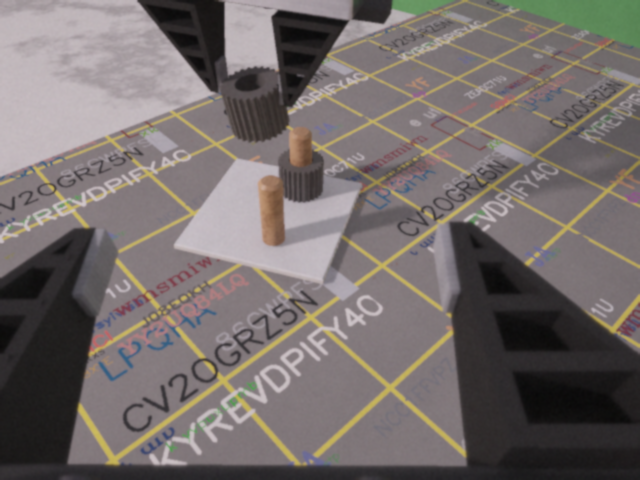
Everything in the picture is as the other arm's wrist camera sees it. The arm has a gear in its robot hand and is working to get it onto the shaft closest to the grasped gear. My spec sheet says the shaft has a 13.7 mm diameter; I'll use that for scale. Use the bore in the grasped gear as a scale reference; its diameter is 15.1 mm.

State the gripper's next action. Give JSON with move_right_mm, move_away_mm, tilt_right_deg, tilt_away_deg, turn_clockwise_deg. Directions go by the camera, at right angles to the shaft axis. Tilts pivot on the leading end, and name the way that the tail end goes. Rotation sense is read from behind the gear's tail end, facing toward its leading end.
{"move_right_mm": 2.9, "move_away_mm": -2.2, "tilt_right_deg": 8, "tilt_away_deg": 3, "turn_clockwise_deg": 0}
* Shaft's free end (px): [270, 180]
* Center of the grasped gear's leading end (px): [260, 124]
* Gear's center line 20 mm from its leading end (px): [252, 89]
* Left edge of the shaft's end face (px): [260, 181]
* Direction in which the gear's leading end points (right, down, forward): [0.12, 0.67, 0.73]
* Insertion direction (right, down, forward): [-0.02, 0.72, 0.69]
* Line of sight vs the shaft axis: 53°
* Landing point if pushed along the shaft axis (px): [264, 178]
